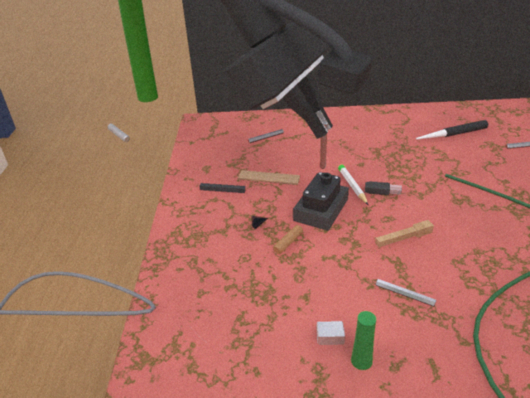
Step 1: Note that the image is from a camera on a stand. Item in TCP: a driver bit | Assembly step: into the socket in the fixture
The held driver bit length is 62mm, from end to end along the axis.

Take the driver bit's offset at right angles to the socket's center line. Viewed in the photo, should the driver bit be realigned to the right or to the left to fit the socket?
Right
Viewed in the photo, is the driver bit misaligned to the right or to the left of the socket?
Left
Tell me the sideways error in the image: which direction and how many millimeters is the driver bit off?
Left, 4.4 mm
